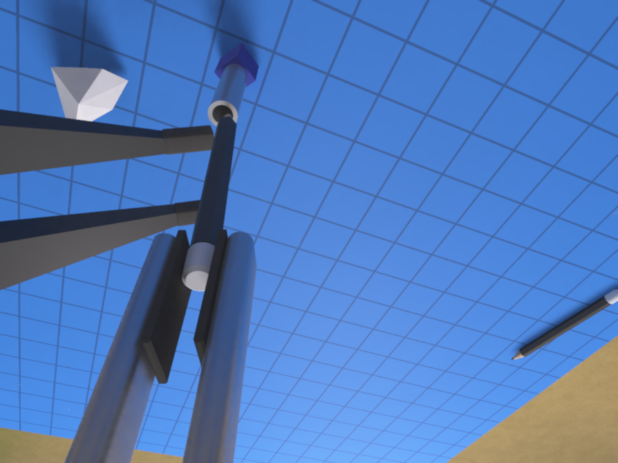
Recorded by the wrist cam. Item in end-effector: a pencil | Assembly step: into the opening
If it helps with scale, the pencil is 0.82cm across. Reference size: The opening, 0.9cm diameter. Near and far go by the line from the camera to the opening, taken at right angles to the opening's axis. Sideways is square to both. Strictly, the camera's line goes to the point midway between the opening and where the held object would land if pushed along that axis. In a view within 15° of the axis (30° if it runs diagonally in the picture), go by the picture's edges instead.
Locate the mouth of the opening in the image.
[222, 114]
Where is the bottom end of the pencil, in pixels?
[228, 114]
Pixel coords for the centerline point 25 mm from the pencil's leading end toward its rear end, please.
[224, 137]
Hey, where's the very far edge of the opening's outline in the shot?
[220, 123]
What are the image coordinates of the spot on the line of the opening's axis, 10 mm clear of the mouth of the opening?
[219, 125]
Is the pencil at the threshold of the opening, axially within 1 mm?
yes
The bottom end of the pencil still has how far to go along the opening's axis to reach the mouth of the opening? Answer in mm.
0.2 mm
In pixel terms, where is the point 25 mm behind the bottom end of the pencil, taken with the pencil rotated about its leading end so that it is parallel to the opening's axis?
[220, 142]
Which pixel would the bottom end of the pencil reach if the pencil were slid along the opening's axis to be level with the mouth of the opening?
[228, 113]
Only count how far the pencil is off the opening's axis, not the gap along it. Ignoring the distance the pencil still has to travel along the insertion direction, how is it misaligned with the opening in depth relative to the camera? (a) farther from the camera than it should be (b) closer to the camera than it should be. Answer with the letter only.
b
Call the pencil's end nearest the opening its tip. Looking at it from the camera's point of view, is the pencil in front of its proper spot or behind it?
front
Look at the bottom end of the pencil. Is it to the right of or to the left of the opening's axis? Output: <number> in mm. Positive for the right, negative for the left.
+2.3
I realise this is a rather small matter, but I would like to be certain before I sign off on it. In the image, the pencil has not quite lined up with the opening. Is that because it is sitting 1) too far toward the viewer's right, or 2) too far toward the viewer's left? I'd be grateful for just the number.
1
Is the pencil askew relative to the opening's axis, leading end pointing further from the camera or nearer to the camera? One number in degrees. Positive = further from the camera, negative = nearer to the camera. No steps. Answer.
+6
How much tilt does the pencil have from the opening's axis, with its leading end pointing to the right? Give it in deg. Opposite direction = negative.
-2
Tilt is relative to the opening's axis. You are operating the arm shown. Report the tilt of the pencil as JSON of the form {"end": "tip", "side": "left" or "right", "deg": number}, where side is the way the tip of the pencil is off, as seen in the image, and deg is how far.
{"end": "tip", "side": "left", "deg": 2}
